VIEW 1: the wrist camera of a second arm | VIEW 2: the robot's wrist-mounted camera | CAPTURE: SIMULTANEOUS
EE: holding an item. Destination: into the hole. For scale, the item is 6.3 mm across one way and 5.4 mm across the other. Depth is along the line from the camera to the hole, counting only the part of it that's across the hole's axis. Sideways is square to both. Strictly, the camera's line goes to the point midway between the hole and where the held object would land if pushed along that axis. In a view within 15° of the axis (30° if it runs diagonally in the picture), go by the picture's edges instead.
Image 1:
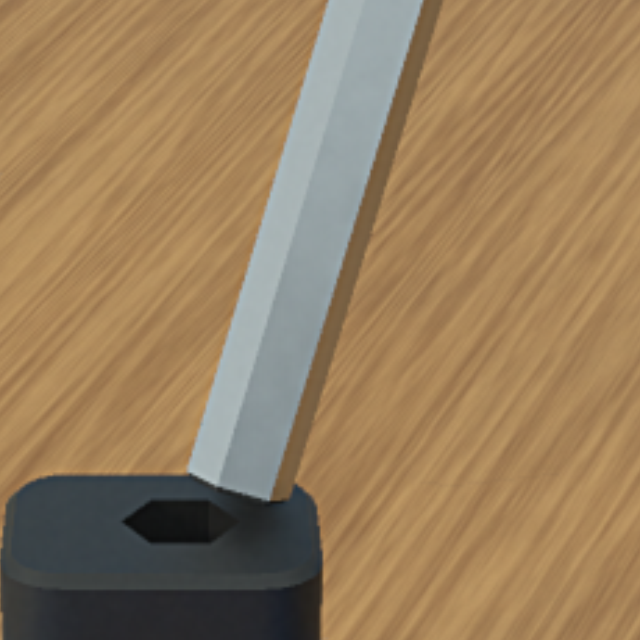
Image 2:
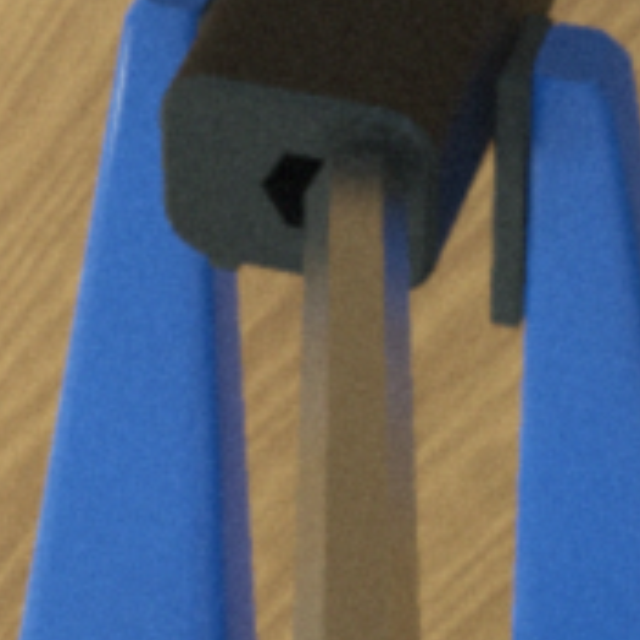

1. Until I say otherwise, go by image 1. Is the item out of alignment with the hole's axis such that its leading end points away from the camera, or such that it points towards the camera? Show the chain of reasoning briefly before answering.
If it were straight, the item would be seen about 65° from end-on
It's seen about 82° from end-on
Its back end leans 82 - 65 = 17° away from the camera, so its leading end points towards the camera
Answer: Towards

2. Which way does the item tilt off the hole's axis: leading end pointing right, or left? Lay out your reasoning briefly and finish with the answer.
Leading end at (236, 491)
20 mm back along its center line: (337, 158)
If it were straight, that would be at (241, 160)
The difference has a component of 99.4 px right
At about 17.89 px/mm, that's 99.4 / 17.89 = 5.6 mm
Its back end leans asin(5.6 / 20) = 16° that way, so its leading end points left
Answer: Left

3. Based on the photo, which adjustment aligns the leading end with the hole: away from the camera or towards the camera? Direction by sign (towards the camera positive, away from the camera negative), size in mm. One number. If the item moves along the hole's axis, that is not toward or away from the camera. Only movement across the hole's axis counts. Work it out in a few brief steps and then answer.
Image 1: leading end at (236, 491), hole at (180, 521)
Image 2: leading end at (356, 191), hole at (311, 194)
Let g be the gap along the axis, d the offset away from image 1's camera, and s the offset to the right in image 1
s ≈ 3.2 mm
In image 1 it looks 1.8 mm out along the axis: 0.9 g + 0.43 d = 1.8
In image 2 it looks -1.4 mm out along the axis: 0.67 g - 0.7 d - 0.25 s = -1.4
Solving: g = 1.1 mm, d = 1.9 mm
Answer: 1.9
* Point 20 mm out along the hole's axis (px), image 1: (181, 189)
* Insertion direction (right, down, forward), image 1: [0.00, 0.90, 0.44]
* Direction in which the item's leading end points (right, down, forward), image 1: [-0.28, 0.94, 0.18]
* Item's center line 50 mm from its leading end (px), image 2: (356, 595)
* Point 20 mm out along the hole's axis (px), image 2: (209, 398)
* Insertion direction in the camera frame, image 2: [0.30, -0.64, 0.71]
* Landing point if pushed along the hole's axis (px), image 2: (361, 180)
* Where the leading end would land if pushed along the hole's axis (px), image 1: (236, 508)
